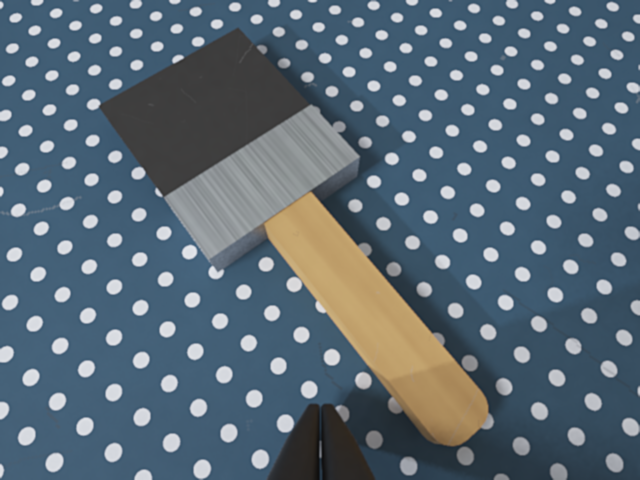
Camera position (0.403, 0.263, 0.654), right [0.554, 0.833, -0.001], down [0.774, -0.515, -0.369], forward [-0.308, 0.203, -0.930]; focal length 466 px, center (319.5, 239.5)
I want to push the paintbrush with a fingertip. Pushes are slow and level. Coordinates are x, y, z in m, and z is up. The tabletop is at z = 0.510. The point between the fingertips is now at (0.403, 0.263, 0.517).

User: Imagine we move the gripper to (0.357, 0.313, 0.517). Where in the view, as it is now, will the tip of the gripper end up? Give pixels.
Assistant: (369, 206)

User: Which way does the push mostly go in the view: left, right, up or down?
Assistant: up

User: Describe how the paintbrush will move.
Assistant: It slides, and turns counterclockwise by about 30° (seen from above).
